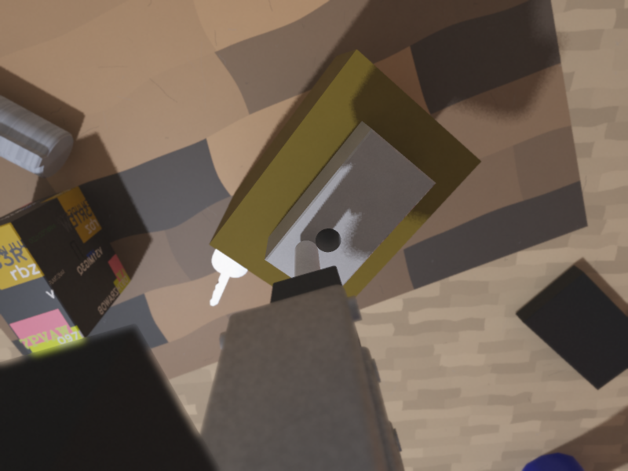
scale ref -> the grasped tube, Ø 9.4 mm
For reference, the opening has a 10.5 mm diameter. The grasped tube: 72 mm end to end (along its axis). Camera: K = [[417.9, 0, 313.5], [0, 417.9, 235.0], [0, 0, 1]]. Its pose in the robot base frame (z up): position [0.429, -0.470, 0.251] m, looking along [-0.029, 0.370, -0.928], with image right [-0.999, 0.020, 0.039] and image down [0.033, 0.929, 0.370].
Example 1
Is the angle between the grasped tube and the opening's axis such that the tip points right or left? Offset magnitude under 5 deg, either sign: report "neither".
neither
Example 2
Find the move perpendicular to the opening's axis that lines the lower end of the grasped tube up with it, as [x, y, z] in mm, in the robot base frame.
[-9.1, -1.8, 0.0]
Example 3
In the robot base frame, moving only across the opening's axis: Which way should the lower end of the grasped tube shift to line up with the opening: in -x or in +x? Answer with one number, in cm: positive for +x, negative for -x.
-0.9
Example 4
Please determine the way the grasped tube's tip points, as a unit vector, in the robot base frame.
[0.00, 0.00, -1.00]
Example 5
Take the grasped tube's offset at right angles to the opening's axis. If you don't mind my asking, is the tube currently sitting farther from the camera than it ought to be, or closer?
farther
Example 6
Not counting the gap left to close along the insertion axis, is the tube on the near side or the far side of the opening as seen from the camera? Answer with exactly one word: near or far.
far
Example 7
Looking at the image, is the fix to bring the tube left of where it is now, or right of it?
The fix is to bring it right.
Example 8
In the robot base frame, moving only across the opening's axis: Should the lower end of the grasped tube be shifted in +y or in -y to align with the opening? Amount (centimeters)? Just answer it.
0.2 cm -y
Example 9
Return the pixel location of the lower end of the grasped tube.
[306, 251]
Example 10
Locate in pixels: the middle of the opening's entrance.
[328, 240]
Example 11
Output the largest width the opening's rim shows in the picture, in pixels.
26
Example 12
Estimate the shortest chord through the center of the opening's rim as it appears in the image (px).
24
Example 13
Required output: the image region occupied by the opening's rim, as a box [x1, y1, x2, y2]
[315, 228, 341, 252]
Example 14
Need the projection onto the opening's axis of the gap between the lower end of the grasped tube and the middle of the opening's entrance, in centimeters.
0.6
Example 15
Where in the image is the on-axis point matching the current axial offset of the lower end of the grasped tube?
[329, 246]
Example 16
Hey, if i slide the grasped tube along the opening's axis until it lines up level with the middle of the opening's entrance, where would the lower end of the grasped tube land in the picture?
[305, 245]
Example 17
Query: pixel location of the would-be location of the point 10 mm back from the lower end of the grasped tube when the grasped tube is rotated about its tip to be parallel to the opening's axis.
[306, 262]
